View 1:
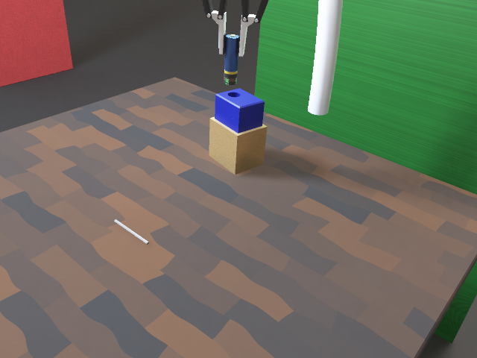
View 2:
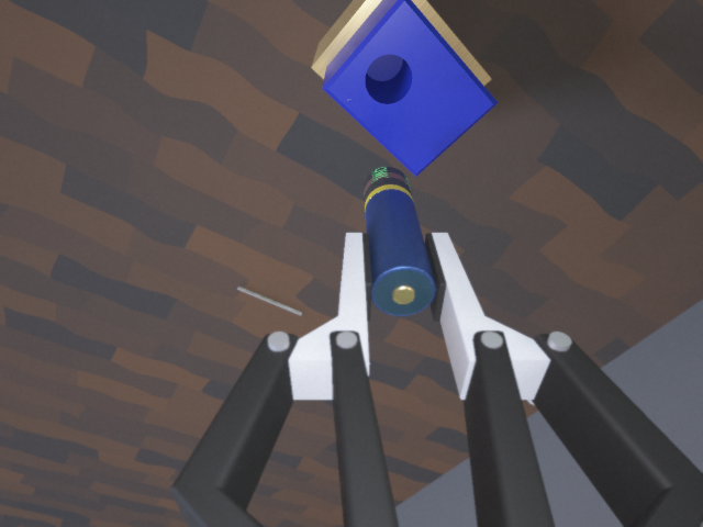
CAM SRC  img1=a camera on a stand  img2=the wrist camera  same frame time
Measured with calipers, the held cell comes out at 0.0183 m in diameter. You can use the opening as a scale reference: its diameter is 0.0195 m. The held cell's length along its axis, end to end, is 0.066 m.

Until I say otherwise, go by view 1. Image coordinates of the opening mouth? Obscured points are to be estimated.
x=233, y=94
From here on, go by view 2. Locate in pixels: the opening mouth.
x=388, y=80
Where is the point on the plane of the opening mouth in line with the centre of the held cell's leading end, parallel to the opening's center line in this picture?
x=381, y=157
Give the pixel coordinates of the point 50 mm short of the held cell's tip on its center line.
x=398, y=261
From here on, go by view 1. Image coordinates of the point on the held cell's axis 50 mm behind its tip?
x=232, y=47
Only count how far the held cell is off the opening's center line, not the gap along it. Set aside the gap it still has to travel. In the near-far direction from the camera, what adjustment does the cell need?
Move it farther from the camera.
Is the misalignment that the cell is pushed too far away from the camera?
No
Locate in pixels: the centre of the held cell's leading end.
x=230, y=83
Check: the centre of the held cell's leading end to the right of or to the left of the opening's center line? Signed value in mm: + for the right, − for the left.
-6
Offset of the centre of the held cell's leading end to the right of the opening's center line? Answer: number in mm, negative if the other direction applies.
-6
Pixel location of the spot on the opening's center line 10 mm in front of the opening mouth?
x=234, y=88
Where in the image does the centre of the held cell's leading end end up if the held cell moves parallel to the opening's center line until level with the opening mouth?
x=229, y=103
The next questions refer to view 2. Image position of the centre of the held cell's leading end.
x=386, y=187
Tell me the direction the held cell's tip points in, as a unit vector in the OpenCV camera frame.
[0.00, -0.60, 0.80]
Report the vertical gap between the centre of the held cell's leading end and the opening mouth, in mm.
31 mm
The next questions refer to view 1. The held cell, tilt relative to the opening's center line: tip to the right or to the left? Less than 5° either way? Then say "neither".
neither
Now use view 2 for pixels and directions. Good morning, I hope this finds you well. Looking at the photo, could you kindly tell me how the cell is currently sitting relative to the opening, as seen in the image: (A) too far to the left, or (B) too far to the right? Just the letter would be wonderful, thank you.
A
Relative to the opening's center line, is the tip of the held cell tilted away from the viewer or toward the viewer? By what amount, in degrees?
0°
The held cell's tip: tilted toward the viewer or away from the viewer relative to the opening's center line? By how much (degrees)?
0°
